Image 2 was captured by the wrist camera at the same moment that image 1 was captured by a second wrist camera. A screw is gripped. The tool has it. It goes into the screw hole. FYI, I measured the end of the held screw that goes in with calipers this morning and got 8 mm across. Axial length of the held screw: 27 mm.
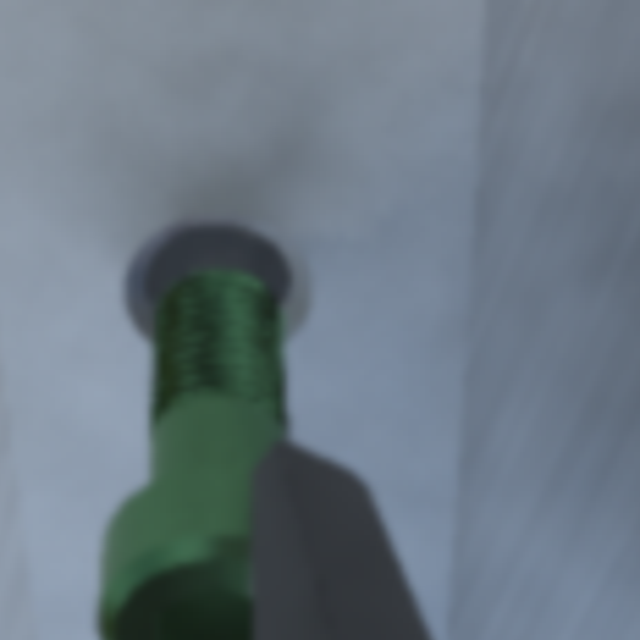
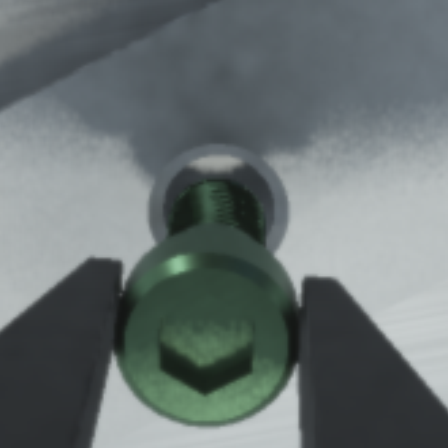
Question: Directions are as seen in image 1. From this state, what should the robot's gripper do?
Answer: It's lined up and straight, so guide it straight in.
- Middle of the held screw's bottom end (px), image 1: (218, 319)
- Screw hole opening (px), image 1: (218, 293)
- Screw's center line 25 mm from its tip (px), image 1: (219, 609)
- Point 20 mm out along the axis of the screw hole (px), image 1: (219, 508)
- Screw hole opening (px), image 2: (218, 212)
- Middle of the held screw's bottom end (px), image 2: (217, 222)
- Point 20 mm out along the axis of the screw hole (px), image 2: (211, 295)
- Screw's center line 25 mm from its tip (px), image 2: (207, 335)
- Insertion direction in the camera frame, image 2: [-0.03, -0.26, 0.96]
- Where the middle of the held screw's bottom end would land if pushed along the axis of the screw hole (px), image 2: (218, 212)
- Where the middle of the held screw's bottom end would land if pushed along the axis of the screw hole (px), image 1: (218, 293)
